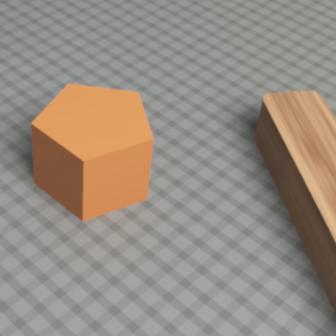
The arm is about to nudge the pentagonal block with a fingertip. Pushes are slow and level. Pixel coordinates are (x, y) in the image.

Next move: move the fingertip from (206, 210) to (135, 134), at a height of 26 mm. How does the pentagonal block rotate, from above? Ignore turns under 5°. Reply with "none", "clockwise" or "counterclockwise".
counterclockwise
